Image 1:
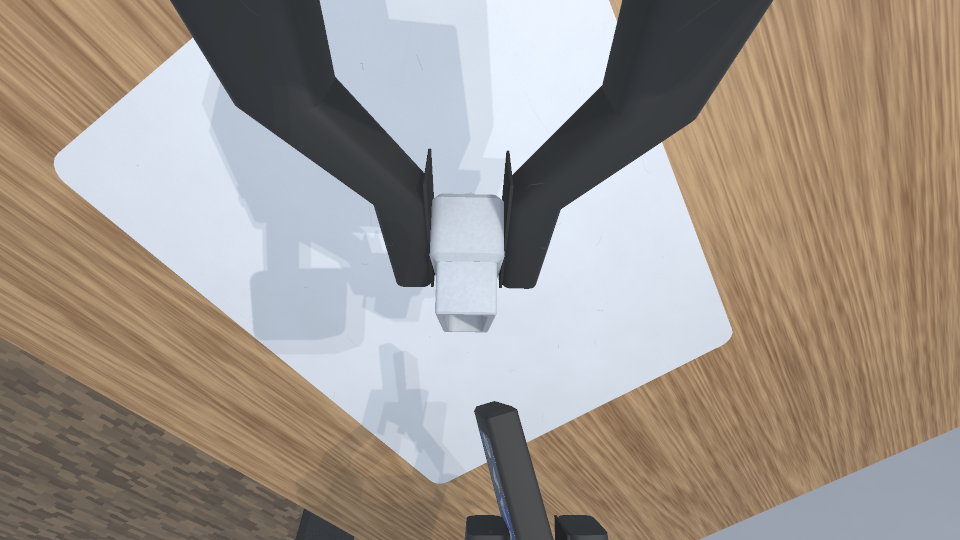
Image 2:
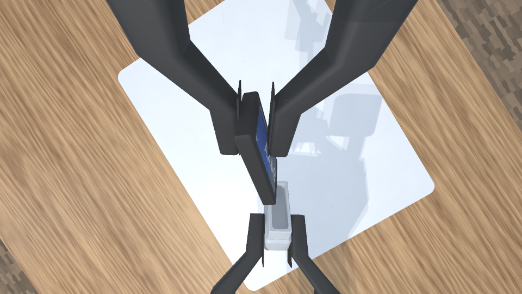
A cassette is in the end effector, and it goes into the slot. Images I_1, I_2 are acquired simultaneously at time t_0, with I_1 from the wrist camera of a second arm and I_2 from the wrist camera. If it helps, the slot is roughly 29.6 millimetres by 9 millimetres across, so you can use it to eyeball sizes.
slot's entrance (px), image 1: (465, 324)
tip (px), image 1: (491, 406)
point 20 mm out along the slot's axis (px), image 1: (464, 414)
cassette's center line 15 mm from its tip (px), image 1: (510, 474)
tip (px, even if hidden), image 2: (270, 182)
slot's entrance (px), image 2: (279, 204)
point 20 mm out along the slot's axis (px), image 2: (283, 185)
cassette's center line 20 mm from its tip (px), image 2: (262, 158)
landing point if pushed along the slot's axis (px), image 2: (268, 199)
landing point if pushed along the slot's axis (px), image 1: (491, 326)
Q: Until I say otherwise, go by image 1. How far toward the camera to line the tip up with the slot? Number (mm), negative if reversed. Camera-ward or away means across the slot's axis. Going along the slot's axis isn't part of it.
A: 2.7
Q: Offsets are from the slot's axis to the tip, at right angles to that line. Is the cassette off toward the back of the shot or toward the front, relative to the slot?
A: Toward the back
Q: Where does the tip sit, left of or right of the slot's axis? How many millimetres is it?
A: right, 6.2 mm
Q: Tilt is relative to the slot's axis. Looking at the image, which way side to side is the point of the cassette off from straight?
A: Left
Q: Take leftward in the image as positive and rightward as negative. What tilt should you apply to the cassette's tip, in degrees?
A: -16°
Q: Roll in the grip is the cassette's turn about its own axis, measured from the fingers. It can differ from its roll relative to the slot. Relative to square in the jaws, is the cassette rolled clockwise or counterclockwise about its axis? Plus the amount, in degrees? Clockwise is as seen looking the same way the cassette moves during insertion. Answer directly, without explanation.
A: clockwise, 4°
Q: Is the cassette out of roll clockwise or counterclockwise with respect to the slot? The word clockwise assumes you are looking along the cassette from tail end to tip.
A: clockwise
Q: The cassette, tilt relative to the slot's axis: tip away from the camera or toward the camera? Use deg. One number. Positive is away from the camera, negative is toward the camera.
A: -1
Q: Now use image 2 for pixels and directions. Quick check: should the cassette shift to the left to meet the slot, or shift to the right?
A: It should shift to the right.
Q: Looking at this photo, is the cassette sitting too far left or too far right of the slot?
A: It's sitting too far left.
